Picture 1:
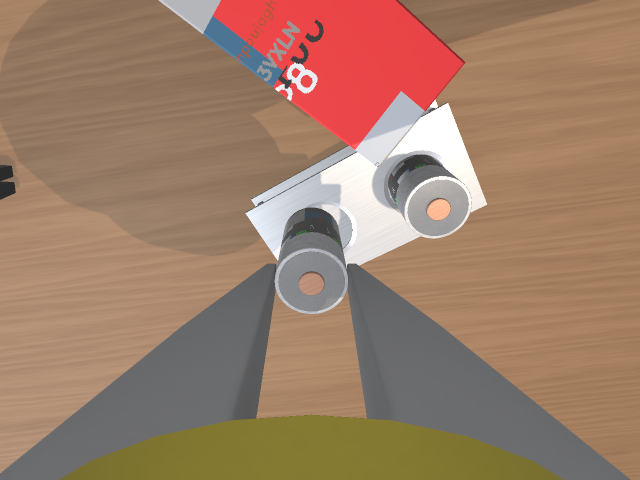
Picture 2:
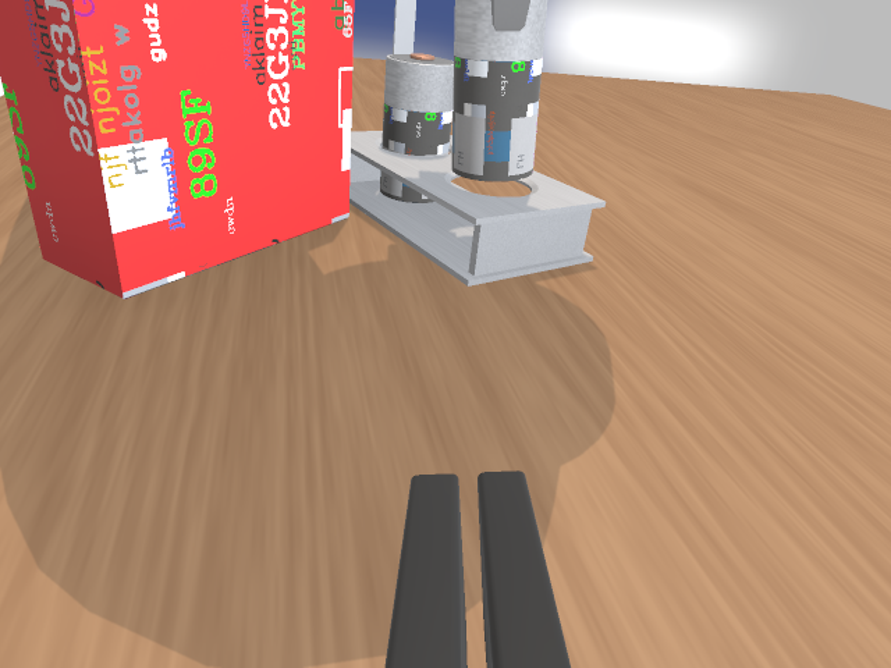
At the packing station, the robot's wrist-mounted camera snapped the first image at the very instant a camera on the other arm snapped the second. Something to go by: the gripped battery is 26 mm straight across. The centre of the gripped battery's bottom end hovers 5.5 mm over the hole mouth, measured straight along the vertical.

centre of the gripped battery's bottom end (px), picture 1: (311, 233)
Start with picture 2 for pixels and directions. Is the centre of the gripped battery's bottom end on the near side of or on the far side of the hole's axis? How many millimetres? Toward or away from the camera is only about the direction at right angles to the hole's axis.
7 mm to the near side
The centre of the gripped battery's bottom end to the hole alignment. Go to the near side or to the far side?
far side
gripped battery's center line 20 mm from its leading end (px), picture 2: (495, 105)
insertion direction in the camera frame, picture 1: [0.00, -0.43, 0.90]
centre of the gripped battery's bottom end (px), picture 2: (492, 170)
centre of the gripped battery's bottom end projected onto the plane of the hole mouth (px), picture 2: (489, 187)
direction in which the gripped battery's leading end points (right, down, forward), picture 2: [-0.01, 0.87, 0.50]
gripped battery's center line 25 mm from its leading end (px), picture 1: (311, 254)
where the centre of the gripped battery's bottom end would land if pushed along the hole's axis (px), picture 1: (311, 228)
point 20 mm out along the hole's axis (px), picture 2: (499, 120)
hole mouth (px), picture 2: (491, 182)
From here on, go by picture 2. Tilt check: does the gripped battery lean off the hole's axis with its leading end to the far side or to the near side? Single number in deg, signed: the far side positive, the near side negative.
0.9
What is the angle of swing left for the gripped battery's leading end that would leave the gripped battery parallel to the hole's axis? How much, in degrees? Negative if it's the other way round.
4.7
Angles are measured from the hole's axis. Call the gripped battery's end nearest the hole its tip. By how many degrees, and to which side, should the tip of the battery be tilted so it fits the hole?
4.7° to the left
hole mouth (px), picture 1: (324, 231)
